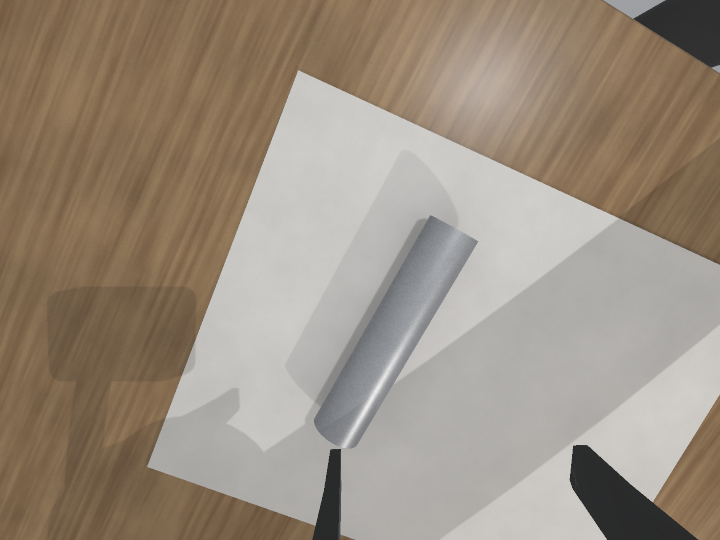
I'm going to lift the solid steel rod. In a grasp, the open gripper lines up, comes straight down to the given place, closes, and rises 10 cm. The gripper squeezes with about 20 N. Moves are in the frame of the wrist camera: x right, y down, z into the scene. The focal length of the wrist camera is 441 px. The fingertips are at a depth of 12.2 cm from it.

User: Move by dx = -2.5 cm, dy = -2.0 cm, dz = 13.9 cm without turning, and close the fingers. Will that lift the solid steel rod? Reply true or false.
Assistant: false

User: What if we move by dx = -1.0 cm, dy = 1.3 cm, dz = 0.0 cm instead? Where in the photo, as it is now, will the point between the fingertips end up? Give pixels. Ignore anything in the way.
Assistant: (422, 510)

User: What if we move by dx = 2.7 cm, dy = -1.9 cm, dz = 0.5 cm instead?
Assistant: (546, 393)

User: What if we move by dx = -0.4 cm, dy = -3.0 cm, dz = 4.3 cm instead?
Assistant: (420, 334)
